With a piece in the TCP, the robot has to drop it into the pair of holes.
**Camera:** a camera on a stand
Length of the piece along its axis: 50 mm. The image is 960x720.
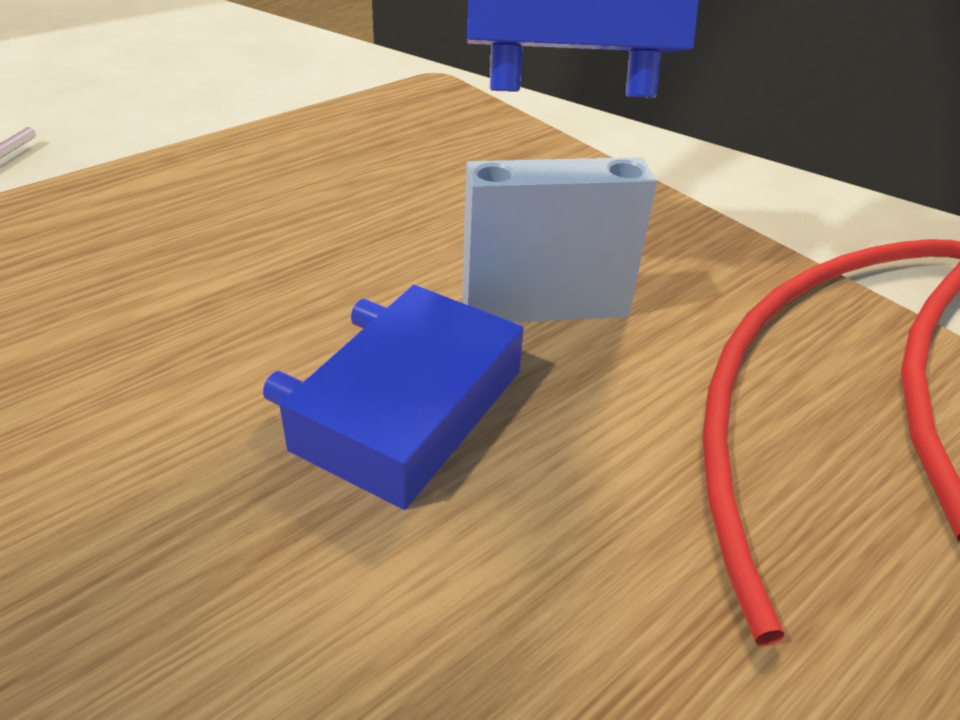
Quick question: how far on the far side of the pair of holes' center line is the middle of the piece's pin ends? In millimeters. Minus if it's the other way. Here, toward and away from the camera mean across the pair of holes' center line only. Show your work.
Bottom at (573, 94), pair of holes at (561, 170)
Gap along the axis ≈ 17.9 mm
Pushed straight in, it lands at (566, 152)
Its miss has a component of 17.7 px away from the camera
Scale that way ≈ 1.61 px/mm
Offset = 17.7 / 1.61 = 11.0 mm
Answer: +11.0

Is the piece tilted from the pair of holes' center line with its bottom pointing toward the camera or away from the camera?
toward

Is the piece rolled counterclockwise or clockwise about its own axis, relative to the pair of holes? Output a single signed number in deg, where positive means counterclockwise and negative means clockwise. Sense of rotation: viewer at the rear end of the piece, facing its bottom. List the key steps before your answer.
Across its bottom, its midline runs from (489, 90) to (655, 97)
Matched to the pair of holes, that would run from (490, 91) to (652, 97)
So it's rolled about 6° clockwise
Answer: -6

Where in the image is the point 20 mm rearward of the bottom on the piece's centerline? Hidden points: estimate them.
(578, 17)

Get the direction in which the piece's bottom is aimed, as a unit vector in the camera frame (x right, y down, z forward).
[-0.04, 0.95, 0.32]
